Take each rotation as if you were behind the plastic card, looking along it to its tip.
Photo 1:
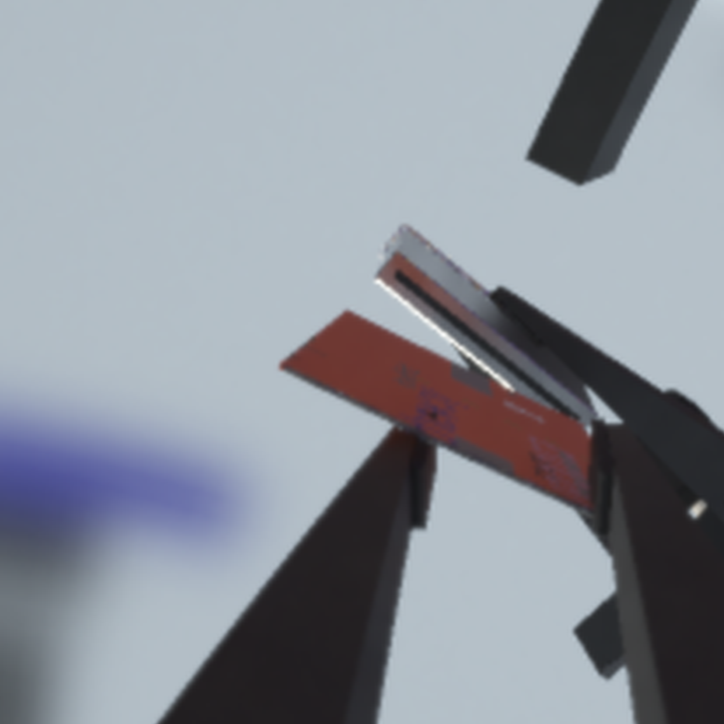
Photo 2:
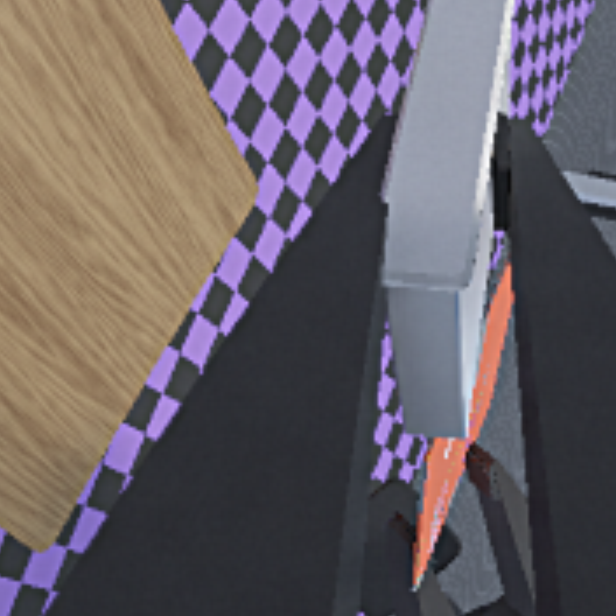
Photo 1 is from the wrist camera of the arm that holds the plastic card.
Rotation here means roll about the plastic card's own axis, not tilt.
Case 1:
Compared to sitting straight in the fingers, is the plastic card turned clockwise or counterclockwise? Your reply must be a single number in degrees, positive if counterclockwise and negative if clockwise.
-24

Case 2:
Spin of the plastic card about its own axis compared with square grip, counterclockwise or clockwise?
Clockwise
